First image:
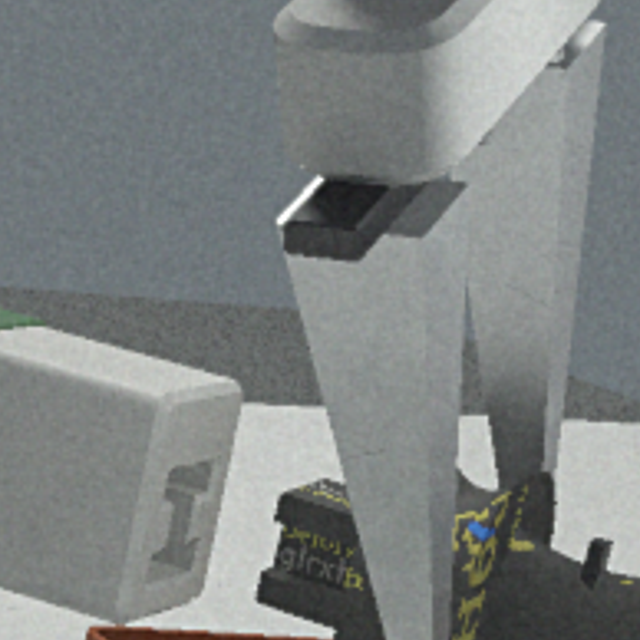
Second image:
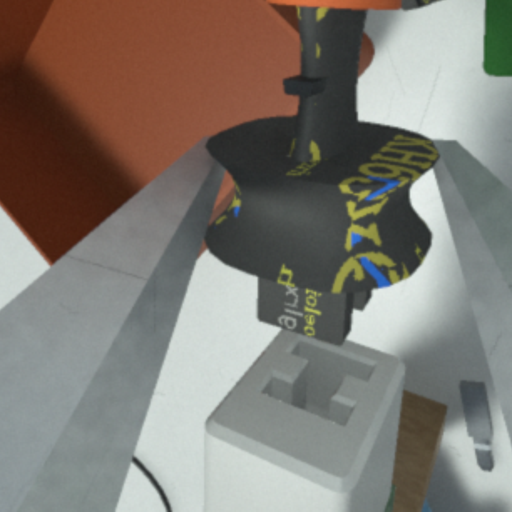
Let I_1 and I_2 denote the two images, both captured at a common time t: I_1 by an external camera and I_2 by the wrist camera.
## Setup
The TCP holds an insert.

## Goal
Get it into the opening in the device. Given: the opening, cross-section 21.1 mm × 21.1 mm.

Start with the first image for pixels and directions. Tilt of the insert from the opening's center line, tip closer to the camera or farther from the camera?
Closer
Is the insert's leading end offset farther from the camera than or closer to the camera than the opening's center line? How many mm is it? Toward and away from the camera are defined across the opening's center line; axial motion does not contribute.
Farther, 0.2 mm
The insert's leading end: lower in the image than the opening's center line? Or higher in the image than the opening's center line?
Higher
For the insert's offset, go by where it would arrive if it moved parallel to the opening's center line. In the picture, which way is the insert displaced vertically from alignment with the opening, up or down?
Up
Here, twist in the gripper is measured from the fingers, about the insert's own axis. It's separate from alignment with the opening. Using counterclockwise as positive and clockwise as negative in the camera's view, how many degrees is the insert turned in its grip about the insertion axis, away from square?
-22°
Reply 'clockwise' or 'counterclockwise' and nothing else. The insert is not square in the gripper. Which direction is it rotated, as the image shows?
clockwise
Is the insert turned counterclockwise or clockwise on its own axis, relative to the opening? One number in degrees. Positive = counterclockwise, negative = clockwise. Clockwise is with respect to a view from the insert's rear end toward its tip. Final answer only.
1
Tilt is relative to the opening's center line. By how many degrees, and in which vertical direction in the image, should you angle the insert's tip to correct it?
2° down
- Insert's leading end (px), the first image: [287, 538]
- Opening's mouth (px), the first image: [183, 524]
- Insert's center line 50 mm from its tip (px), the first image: [545, 623]
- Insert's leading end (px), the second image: [316, 310]
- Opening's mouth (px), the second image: [319, 375]
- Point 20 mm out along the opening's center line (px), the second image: [324, 305]
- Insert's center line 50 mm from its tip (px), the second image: [329, 104]
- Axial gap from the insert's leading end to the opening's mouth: 20.0 mm
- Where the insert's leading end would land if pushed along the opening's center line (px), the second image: [311, 381]
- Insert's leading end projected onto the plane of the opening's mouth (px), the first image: [188, 509]
